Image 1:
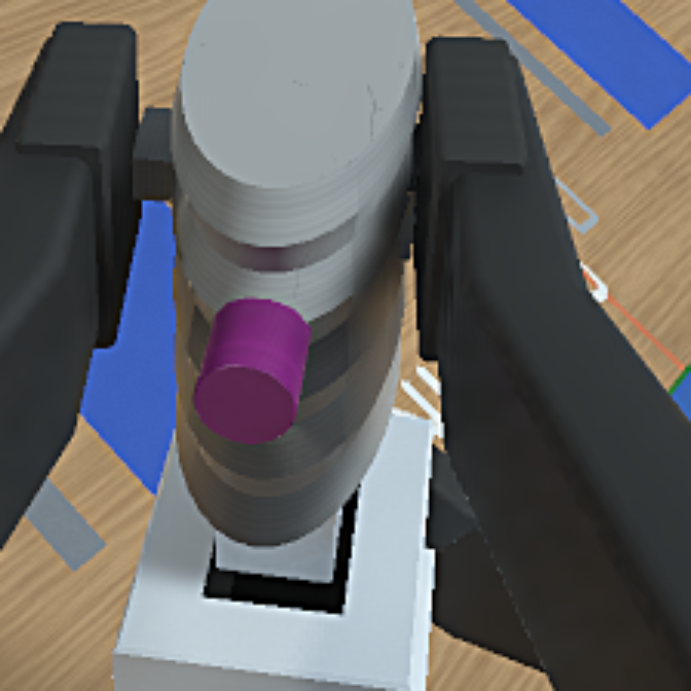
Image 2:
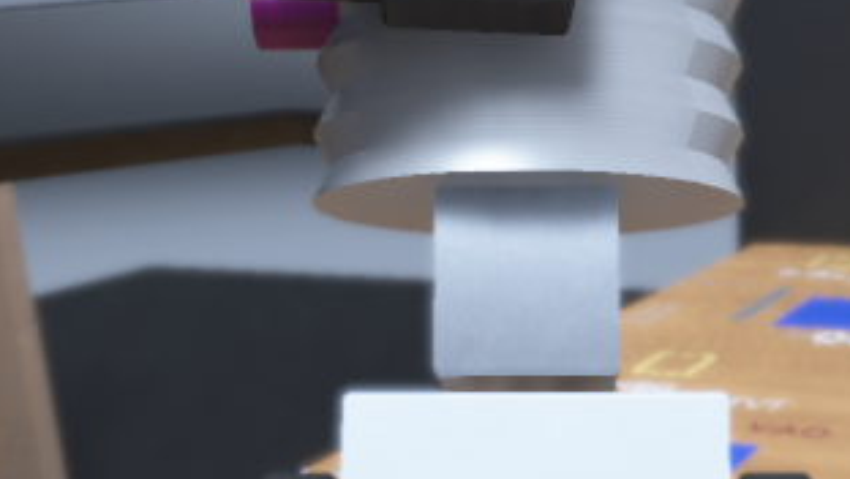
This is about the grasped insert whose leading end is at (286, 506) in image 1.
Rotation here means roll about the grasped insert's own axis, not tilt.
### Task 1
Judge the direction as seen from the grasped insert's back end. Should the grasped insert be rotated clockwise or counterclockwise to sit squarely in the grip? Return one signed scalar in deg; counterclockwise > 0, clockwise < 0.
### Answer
+6
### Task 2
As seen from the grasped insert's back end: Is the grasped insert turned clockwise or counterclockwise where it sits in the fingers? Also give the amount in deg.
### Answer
clockwise, 6 degrees
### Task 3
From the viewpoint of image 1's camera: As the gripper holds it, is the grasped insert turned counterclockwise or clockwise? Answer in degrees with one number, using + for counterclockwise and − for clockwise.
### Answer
-6
